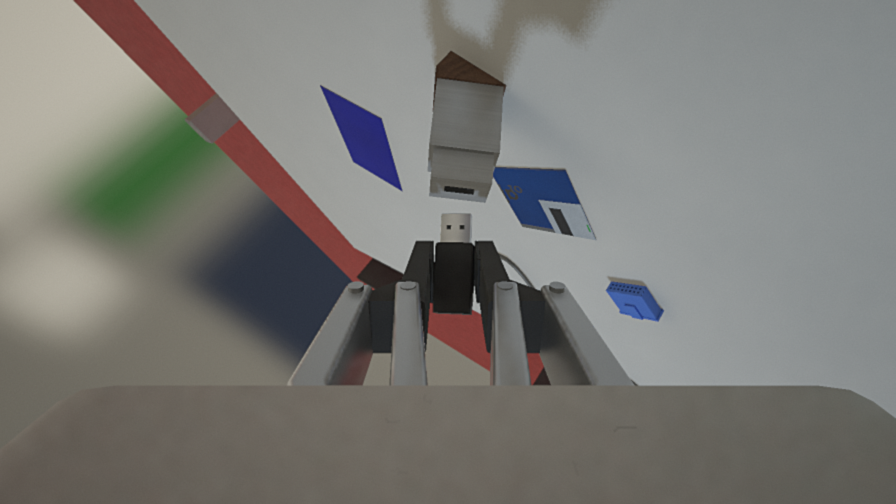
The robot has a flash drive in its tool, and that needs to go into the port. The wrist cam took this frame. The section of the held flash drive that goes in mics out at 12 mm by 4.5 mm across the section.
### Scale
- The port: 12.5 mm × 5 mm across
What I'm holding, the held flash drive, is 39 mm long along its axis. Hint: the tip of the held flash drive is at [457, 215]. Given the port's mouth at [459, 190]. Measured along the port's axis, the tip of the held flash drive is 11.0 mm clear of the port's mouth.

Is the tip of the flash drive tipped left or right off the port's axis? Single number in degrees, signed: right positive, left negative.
-2

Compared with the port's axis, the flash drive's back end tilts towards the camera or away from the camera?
away

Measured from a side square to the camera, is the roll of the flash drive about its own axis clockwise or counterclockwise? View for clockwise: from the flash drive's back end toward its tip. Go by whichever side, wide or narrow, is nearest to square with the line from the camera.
counterclockwise

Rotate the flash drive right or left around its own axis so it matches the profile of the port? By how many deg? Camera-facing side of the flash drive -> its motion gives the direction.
right, 15°

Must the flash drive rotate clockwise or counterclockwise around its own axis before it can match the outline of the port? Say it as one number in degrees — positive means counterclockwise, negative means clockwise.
-15

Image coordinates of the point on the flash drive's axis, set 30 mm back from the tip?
[453, 290]

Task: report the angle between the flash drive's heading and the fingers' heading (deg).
56°

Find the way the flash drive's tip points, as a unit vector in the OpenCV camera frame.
[0.05, -0.98, 0.20]

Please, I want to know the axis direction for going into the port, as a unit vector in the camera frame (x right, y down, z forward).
[0.09, -0.94, 0.34]

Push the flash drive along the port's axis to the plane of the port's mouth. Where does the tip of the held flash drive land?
[459, 190]
